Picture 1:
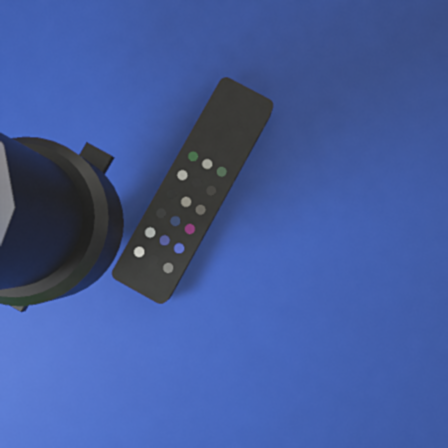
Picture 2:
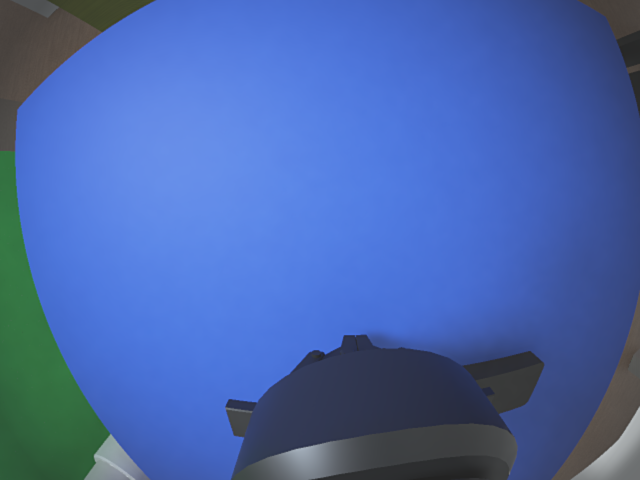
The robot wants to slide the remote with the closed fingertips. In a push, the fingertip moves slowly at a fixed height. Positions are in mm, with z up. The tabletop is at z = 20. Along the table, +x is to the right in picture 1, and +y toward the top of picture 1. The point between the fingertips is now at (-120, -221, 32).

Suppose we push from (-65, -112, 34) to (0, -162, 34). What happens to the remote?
It slides, and turns clockwise by about 30° (seen from above).
